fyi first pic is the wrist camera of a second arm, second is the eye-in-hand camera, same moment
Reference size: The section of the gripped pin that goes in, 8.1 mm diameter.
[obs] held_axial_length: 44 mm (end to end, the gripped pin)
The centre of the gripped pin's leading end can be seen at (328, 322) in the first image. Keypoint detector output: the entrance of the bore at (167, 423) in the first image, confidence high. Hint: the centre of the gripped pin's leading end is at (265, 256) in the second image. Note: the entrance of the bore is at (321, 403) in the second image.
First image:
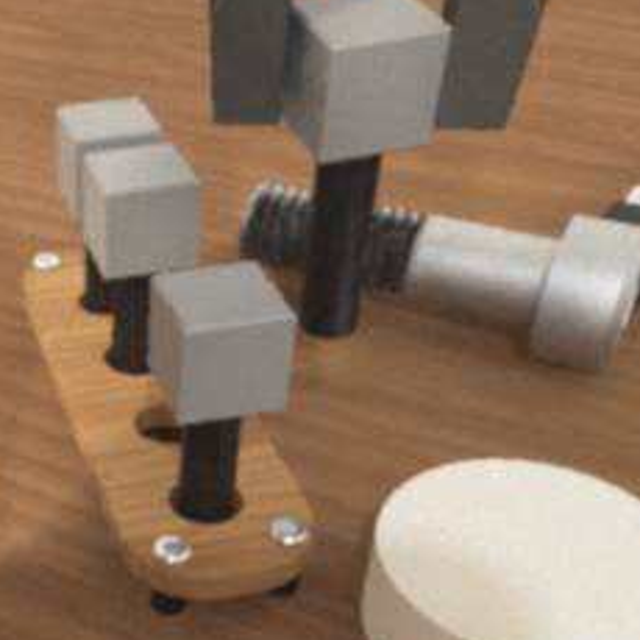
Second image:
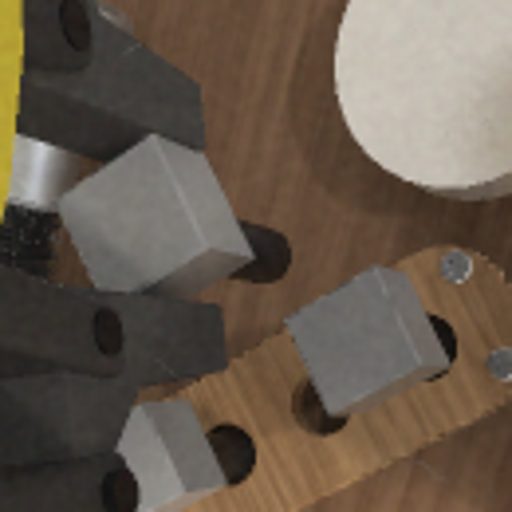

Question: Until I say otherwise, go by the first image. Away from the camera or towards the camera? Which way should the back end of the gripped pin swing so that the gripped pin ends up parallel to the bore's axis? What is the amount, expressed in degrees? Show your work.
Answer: If it were straight, the gripped pin would be seen about 59° from end-on
It's seen about 55° from end-on
Its back end leans 59 - 55 = 4° towards the camera, so its tip points away from the camera
Answer: Away, 4°
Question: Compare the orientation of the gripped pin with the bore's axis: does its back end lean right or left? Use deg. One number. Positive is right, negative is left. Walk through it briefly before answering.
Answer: Tip at (328, 322)
30 mm back along its center line: (353, 124)
If it were straight, that would be at (358, 118)
The difference has a component of 4.8 px left
At about 8.28 px/mm, that's 4.8 / 8.28 = 0.6 mm
Its back end leans asin(0.6 / 30) = 1° that way, so its tip points right
Answer: -1
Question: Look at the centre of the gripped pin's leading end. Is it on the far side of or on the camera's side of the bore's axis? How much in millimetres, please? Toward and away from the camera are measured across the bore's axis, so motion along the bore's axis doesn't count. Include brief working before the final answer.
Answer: The first image: tip at (328, 322), bore at (167, 423)
The second image: tip at (265, 256), bore at (321, 403)
Let g be the gap along the axis, d the offset away from the first image's camera, and s the offset to the right in the first image
s ≈ 21.9 mm
In the first image it looks 15.1 mm out along the axis: 0.8 g + 0.59 d - 0.04 s = 15.1
In the second image it looks 7.1 mm out along the axis: 0.36 g + 0.93 d + 0.03 s = 7.1
Solving: g = 20.8 mm, d = -1.1 mm
Answer: Camera's side, 1.1 mm
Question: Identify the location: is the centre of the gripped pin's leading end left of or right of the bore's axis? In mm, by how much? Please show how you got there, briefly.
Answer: Tip at (328, 322), bore at (167, 423)
Gap along the axis ≈ 20.7 mm
Pushed straight in, it lands at (311, 438)
Its miss has a component of 144.1 px right
Scale that way ≈ 6.58 px/mm
Offset = 144.1 / 6.58 = 21.9 mm
Answer: Right, 21.9 mm
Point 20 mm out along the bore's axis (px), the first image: (173, 313)
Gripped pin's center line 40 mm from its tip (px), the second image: (142, 226)
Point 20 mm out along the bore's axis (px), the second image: (273, 406)
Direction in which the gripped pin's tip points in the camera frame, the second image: [0.37, -0.12, 0.92]
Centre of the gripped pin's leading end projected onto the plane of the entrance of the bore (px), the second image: (316, 268)
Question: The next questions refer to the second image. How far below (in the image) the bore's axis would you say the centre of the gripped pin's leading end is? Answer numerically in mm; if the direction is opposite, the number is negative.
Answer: -21.7
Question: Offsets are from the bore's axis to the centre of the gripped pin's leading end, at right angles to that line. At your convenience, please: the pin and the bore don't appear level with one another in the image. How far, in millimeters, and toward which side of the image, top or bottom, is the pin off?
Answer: Toward the top, 21.7 mm
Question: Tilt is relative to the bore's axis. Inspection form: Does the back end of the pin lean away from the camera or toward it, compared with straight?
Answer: The back end leans 3° toward the camera.
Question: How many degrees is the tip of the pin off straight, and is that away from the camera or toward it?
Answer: 3°, away from the camera
